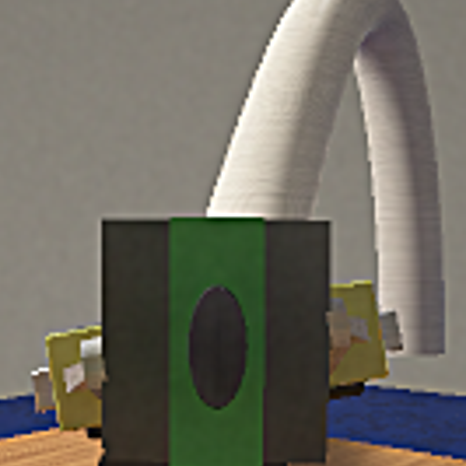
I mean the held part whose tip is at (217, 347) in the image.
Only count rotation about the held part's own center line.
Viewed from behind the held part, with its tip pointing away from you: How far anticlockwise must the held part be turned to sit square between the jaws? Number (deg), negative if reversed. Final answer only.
-10

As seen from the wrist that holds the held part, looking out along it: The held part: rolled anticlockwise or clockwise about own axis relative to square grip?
anticlockwise

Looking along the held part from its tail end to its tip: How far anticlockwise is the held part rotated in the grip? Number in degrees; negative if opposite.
+10

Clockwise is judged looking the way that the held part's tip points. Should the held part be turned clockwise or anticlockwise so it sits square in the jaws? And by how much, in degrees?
clockwise, 10 degrees
